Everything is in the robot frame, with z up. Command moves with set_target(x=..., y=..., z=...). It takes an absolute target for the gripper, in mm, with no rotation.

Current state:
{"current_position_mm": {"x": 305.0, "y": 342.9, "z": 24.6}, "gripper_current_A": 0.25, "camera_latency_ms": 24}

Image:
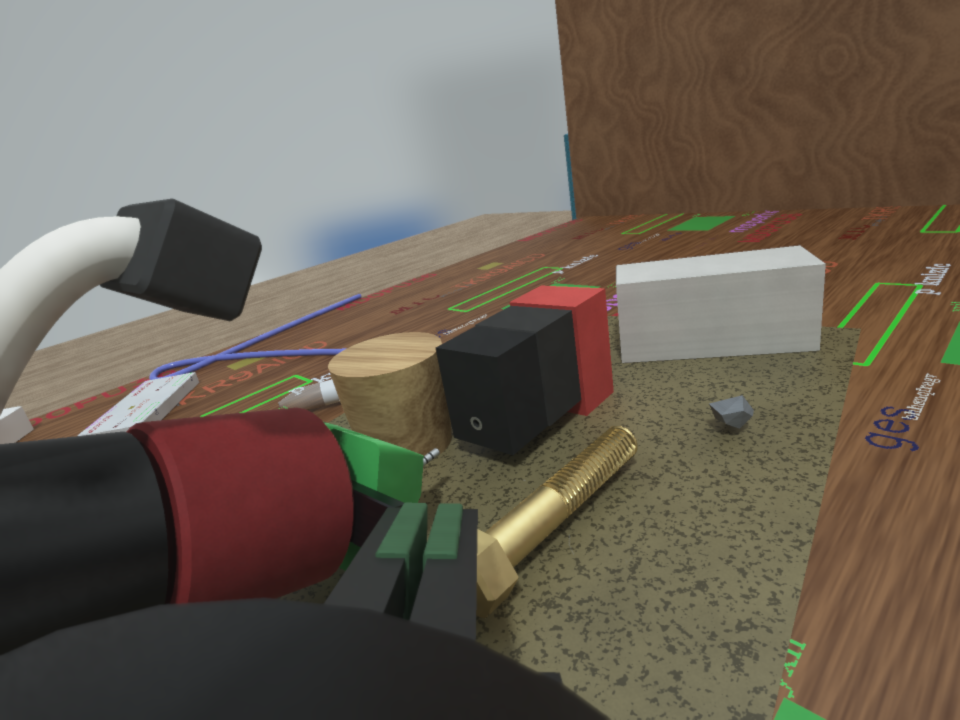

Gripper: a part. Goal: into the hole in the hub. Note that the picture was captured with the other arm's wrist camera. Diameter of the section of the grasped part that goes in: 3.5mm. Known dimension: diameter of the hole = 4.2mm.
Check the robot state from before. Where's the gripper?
{"x": 305.0, "y": 342.9, "z": 24.6}
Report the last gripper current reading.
0.25 A
